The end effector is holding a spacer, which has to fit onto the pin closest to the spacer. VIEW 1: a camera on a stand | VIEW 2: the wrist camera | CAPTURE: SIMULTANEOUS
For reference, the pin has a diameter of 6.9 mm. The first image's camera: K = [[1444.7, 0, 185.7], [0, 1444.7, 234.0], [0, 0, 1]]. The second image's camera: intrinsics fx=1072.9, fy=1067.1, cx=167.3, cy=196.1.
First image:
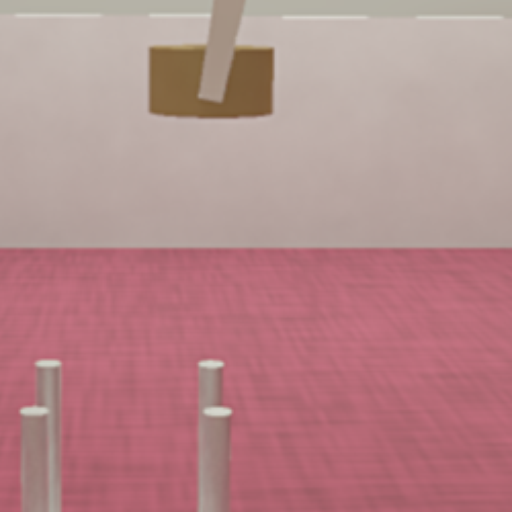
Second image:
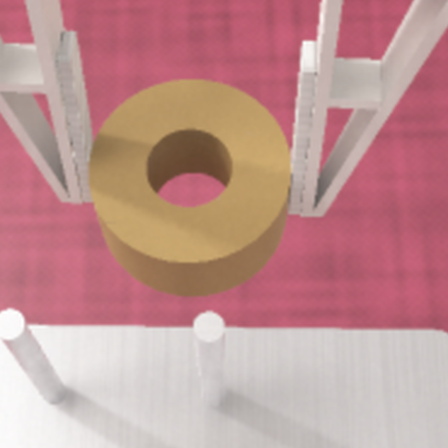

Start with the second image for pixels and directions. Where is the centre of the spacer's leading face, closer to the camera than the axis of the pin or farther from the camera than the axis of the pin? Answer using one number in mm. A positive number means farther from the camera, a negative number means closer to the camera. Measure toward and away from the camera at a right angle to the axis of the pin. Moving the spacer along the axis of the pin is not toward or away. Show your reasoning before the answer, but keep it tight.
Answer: The second image: leading end at [193, 209], pin at [208, 326]
The first image: leading end at [210, 113], pin at [217, 411]
Let g be the gap along the axis, d the offset away from the second image's camera, and s the offset to the right in the second image
s ≈ -1.1 mm
In the second image it looks 18.8 mm out along the axis: 0.29 g + 0.96 d + 0.01 s = 18.8
In the first image it looks 70.1 mm out along the axis: 0.96 g + 0.04 d - 0.29 s = 70.1
Solving: g = 72.8 mm, d = -2.4 mm
Answer: -2.4
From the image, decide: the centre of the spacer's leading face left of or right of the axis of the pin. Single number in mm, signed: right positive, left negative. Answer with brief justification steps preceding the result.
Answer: Leading end at [193, 209], pin at [208, 326]
Gap along the axis ≈ 73.0 mm
Pushed straight on, it lands at [204, 337]
Its miss has a component of 5.0 px left
Scale that way ≈ 4.53 px/mm
Offset = 5.0 / 4.53 = 1.1 mm
Answer: -1.1
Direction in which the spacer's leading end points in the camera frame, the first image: [-0.01, 0.99, 0.17]
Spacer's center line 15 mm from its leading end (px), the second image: [189, 168]
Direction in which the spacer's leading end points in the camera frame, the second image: [0.06, 0.40, 0.91]
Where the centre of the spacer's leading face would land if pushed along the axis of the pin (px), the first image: [207, 410]
